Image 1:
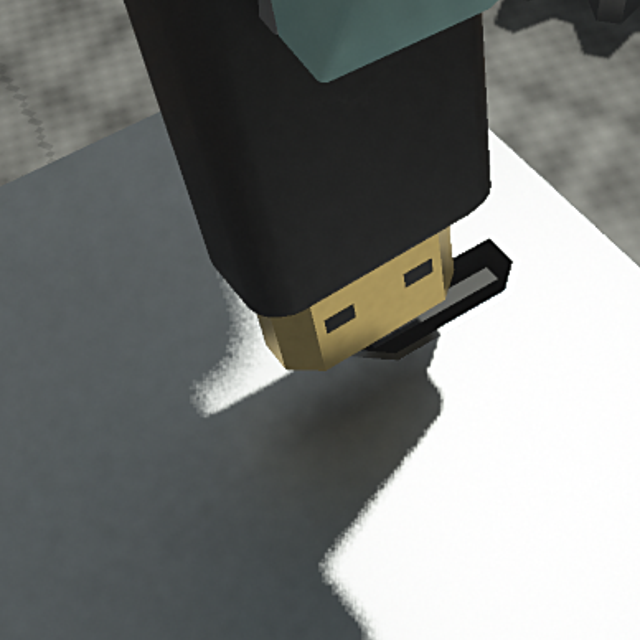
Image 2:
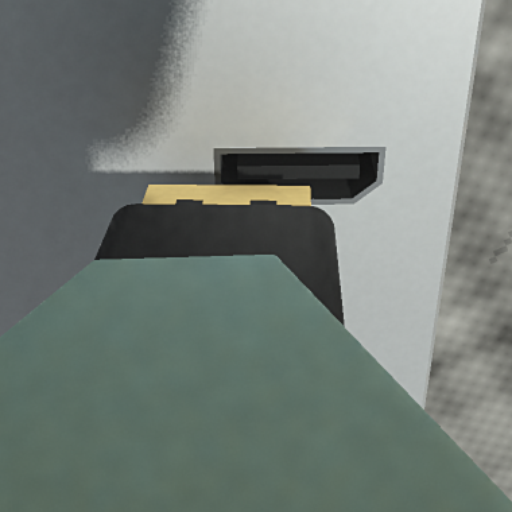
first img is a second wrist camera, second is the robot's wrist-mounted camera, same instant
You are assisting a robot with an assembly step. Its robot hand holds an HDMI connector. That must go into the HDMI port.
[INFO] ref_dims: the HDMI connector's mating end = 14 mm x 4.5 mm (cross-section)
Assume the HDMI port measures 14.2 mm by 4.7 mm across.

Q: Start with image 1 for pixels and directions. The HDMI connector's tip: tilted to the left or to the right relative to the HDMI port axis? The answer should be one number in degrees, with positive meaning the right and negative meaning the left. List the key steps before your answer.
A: Tip at (368, 317)
10 mm back along its center line: (348, 214)
If it were straight, that would be at (365, 223)
The difference has a component of 17.3 px to the left
At about 16.11 px/mm, that's 17.3 / 16.11 = 1.1 mm
Its tail end leans asin(1.1 / 10) = 6° that way, so its tip points to the right
Final answer: +6
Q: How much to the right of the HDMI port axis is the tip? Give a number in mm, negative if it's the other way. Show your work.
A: Tip at (368, 317), HDMI port at (432, 300)
Gap along the axis ≈ 3.9 mm
Pushed straight in, it lands at (369, 349)
Its miss has a component of 62.2 px to the left
Scale that way ≈ 13.77 px/mm
Offset = 62.2 / 13.77 = 4.5 mm
Final answer: -4.5
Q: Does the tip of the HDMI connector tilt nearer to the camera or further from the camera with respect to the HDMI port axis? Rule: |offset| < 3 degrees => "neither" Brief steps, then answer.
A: Tip at (368, 317)
10 mm back along its center line: (348, 214)
If it were straight, that would be at (365, 223)
The difference has a component of 9.4 px further from the camera
At about 12.19 px/mm, that's 9.4 / 12.19 = 0.8 mm
Its tail end leans asin(0.8 / 10) = 5° that way, so its tip points nearer to the camera
Final answer: nearer
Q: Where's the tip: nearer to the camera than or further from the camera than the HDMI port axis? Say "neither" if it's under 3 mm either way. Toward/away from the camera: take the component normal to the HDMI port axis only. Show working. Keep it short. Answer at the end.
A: Image 1: tip at (368, 317), HDMI port at (432, 300)
Image 2: tip at (229, 208), HDMI port at (299, 176)
Let g be the gap along the axis, d the offset away from image 1's camera, and s the offset to the right in image 1
s ≈ -4.5 mm
In image 1 it looks -1.4 mm out along the axis: 0.6 g + 0.8 d + 0.04 s = -1.4
In image 2 it looks 2.1 mm out along the axis: 0.48 g - 0.65 d + 0.59 s = 2.1
Solving: g = 3.9 mm, d = -4.4 mm
Final answer: nearer
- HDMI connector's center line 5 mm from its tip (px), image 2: (226, 231)
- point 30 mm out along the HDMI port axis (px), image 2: (321, 401)
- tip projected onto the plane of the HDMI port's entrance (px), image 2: (230, 186)
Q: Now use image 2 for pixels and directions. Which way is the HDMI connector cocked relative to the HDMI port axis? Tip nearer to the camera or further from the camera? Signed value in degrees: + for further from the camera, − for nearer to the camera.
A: +7
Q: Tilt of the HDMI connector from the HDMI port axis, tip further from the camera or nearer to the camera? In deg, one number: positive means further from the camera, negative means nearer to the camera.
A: +7
